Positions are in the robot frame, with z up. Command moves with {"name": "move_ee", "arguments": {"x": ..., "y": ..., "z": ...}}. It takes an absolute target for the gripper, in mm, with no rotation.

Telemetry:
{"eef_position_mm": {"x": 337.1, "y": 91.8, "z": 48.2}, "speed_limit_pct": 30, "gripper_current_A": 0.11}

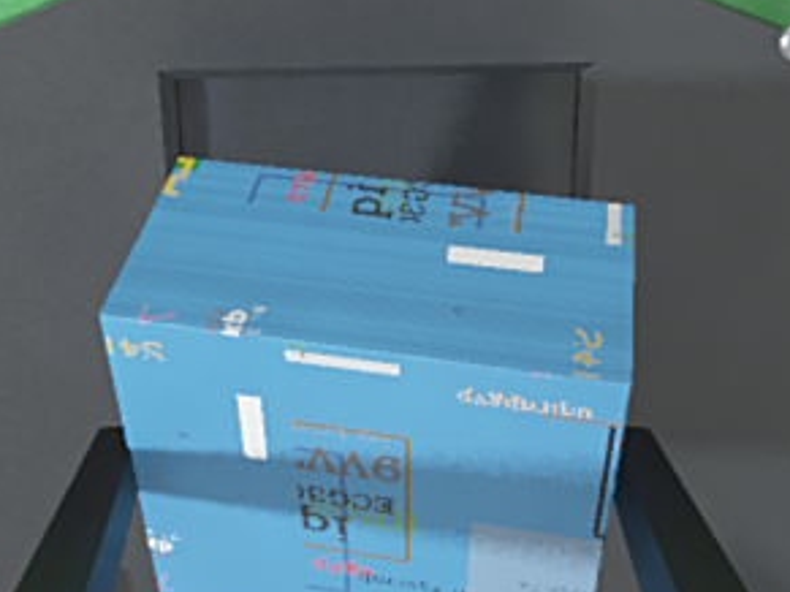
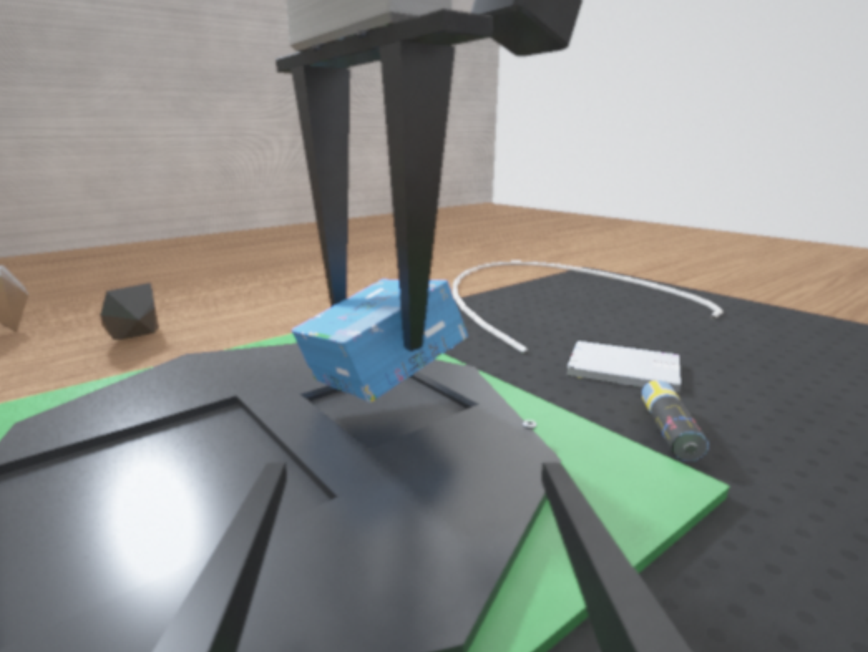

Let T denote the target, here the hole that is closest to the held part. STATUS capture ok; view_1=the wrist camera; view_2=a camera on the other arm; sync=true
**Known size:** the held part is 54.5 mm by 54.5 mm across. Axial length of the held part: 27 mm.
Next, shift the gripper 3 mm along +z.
{"name": "move_ee", "arguments": {"x": 337.1, "y": 91.8, "z": 51.2}}
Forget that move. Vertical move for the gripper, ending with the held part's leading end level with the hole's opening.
{"name": "move_ee", "arguments": {"x": 337.1, "y": 91.8, "z": 26.7}}
